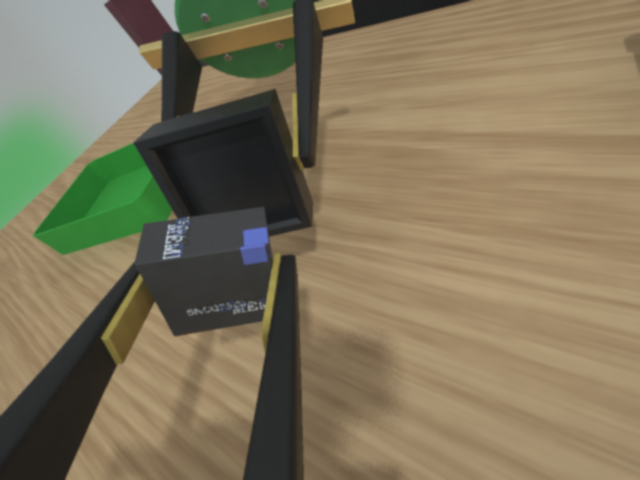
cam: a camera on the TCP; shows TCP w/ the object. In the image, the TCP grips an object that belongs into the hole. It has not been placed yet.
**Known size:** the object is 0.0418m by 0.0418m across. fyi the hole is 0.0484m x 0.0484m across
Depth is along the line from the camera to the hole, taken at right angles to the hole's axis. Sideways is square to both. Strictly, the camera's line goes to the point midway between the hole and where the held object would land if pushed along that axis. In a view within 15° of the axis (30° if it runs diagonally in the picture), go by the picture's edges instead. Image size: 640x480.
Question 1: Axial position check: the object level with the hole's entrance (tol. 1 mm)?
No
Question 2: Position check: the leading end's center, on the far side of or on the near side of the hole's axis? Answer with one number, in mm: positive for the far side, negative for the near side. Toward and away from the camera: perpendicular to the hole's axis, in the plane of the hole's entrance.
10.5
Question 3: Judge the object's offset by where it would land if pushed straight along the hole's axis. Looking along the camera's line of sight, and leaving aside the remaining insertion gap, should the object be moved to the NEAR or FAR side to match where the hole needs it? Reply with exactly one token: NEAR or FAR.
NEAR
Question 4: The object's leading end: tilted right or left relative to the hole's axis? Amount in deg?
13° left
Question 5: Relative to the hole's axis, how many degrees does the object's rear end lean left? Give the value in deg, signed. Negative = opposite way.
-13
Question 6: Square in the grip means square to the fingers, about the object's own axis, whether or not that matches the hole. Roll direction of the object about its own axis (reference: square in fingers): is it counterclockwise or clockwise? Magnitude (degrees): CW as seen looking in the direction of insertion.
1° clockwise
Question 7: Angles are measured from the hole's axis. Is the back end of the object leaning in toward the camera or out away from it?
away
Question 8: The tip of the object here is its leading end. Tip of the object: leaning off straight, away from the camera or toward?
Toward
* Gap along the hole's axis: 32.9 mm
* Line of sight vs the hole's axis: 31°
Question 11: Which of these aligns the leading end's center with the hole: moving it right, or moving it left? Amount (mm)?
5.9 mm left
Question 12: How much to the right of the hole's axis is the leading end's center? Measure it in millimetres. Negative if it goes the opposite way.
5.9
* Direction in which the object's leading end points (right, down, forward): [-0.19, -0.67, 0.72]
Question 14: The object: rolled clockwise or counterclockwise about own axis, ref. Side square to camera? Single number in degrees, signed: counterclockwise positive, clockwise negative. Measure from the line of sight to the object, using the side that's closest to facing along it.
13
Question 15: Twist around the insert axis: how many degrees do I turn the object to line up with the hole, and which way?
13°, counterclockwise
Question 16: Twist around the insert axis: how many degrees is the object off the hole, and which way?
13°, clockwise
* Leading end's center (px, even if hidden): (217, 254)
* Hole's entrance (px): (228, 188)
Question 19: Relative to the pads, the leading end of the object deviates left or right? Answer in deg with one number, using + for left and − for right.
10
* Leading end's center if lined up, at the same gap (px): (210, 229)
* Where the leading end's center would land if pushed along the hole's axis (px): (233, 211)
